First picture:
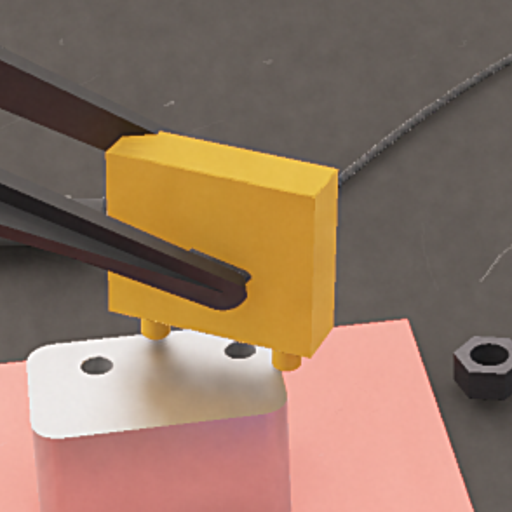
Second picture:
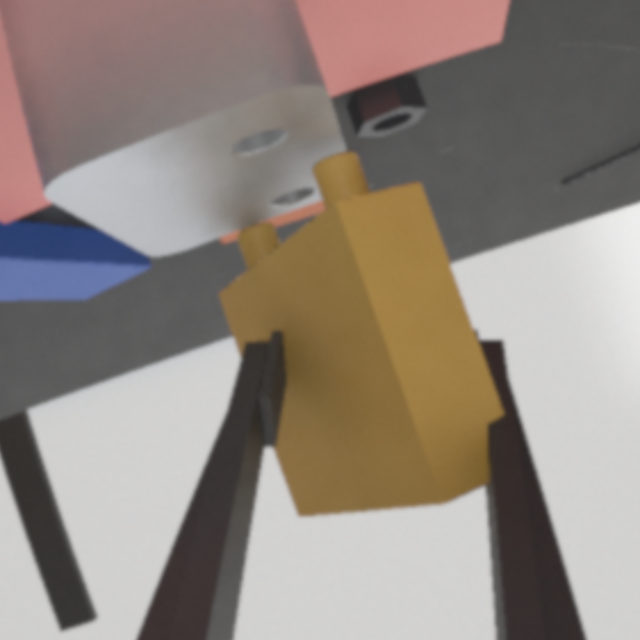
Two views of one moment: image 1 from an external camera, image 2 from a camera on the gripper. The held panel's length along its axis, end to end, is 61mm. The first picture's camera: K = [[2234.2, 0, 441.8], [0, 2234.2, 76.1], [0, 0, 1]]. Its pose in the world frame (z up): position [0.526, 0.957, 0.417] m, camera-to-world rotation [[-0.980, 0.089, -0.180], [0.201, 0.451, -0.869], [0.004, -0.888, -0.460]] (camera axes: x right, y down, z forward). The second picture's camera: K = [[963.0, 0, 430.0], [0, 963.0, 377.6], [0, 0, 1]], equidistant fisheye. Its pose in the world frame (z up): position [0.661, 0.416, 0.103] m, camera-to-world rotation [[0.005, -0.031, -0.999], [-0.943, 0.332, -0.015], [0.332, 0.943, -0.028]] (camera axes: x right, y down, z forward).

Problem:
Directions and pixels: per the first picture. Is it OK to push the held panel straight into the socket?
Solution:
Not yet. Swing the held panel's back end 3° left, pivoting on its leading end. Turn it 31° counterclockwise, as seen from its back end. Move the held panel 14.6 mm left and 0.9 mm towards the camera. Then slide it straight in.
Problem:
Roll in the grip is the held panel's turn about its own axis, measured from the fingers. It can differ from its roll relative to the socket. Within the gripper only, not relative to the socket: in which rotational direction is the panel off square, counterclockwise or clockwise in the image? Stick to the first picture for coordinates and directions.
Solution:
Clockwise
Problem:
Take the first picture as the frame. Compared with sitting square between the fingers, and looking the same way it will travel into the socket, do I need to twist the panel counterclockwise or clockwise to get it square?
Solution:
counterclockwise
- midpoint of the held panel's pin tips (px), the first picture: (220, 348)
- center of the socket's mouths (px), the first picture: (169, 357)
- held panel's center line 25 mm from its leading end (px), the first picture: (221, 273)
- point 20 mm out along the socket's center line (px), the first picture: (165, 297)
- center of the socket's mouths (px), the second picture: (277, 173)
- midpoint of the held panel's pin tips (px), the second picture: (289, 196)
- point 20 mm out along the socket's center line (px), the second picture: (313, 277)
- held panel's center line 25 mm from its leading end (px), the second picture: (332, 318)
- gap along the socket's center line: 1.1 mm
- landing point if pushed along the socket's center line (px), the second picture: (288, 191)
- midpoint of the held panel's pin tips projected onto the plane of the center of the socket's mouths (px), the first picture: (221, 352)
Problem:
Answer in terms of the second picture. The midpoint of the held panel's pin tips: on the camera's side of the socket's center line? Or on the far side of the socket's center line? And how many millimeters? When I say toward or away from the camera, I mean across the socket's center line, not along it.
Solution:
14.6 mm to the far side
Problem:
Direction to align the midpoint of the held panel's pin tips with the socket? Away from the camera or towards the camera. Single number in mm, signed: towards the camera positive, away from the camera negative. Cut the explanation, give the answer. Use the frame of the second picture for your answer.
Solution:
14.6
